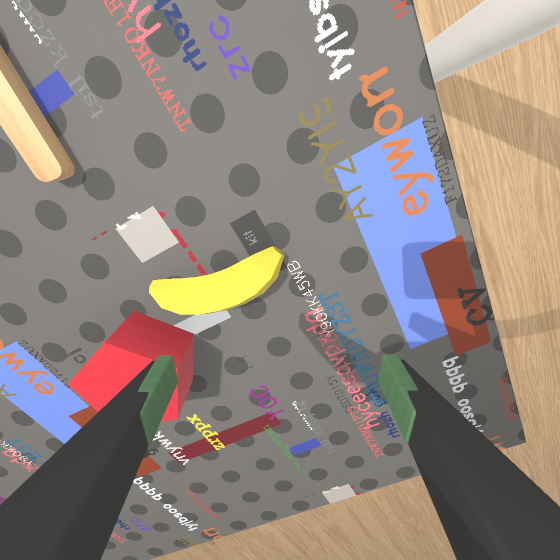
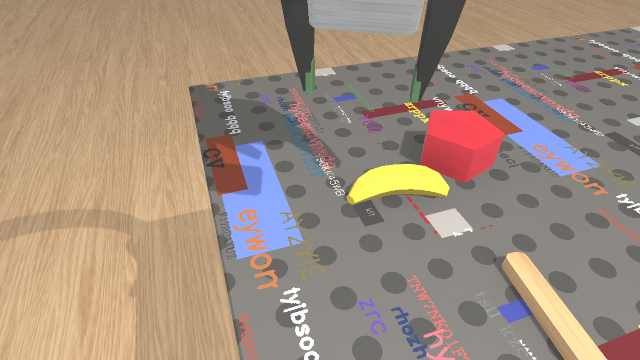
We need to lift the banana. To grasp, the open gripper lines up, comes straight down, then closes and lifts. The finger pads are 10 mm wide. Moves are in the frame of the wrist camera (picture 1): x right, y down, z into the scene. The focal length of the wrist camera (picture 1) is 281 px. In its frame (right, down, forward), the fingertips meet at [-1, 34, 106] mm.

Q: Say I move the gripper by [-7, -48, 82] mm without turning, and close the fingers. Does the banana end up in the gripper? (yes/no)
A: no
